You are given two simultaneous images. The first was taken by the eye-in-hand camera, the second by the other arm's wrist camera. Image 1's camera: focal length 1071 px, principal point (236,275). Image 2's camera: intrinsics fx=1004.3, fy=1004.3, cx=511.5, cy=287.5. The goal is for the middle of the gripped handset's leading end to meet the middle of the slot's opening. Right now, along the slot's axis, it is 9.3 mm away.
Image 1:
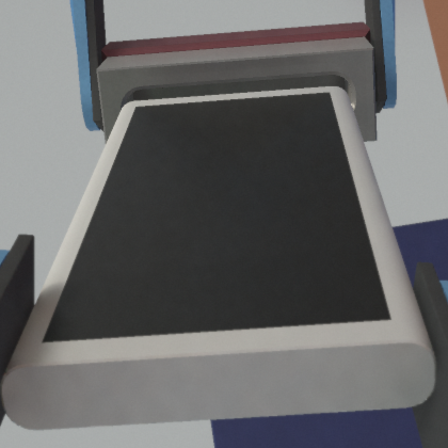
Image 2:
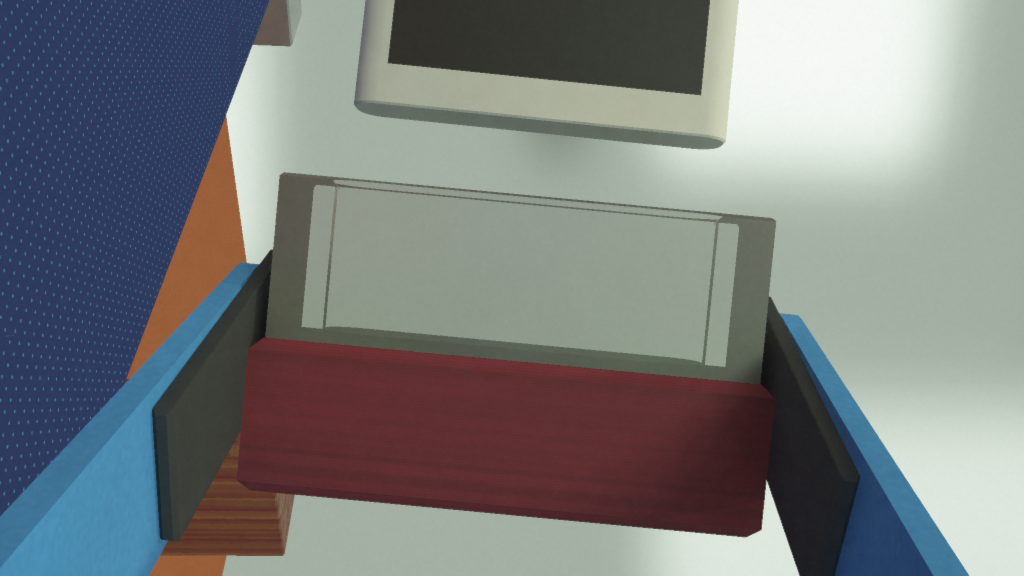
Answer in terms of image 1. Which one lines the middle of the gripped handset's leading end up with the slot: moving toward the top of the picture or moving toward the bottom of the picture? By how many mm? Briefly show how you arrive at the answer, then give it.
Leading end at (234,113), slot at (238,105)
Gap along the axis ≈ 9.3 mm
Pushed straight in, it lands at (235,105)
Its miss has a component of 0.7 px toward the top of the picture
Scale that way ≈ 4.71 px/mm
Offset = 0.7 / 4.71 = 0.1 mm
So: Down, 0.1 mm
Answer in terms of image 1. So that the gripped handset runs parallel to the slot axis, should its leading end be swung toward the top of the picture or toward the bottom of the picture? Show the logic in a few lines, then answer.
Leading end at (234,113)
50 mm back along its center line: (229,193)
If it were straight, that would be at (230,171)
The difference has a component of 22.5 px toward the bottom of the picture
At about 6.08 px/mm, that's 22.5 / 6.08 = 3.7 mm
Its back end leans asin(3.7 / 50) = 4° that way, so its leading end points toward the top of the picture
So: Down
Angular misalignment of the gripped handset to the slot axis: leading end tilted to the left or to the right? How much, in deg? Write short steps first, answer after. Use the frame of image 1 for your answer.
Leading end at (234,113)
50 mm back along its center line: (229,193)
If it were straight, that would be at (230,171)
The difference has a component of 1.0 px to the left
At about 6.25 px/mm, that's 1.0 / 6.25 = 0.2 mm
Its back end leans asin(0.2 / 50) = 0° that way
So: 0 degrees
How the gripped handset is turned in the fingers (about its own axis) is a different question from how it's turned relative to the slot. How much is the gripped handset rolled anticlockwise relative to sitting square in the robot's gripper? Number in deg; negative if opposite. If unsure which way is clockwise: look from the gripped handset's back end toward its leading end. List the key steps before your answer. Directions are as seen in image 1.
Across its leading end, its midline runs from (120,121) to (349,104)
Square in the fingers, that would run from (120,105) to (348,121)
So it's rolled about 9° anticlockwise
So: +9
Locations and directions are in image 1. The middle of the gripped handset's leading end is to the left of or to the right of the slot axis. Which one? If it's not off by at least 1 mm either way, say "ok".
ok
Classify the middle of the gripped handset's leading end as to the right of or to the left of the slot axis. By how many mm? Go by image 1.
Left, 0.6 mm
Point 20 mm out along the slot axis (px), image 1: (237,124)
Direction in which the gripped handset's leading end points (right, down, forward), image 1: [0.01, -0.40, 0.92]
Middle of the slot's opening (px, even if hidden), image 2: (527,200)
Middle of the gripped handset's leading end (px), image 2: (539,126)
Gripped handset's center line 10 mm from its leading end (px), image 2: (547,48)
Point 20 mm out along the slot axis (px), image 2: (542,41)
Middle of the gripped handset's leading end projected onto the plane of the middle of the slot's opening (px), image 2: (532,200)
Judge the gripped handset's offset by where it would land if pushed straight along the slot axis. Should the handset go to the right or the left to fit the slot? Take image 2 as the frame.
It should go to the left.
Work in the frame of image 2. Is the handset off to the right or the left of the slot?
It's off to the right.
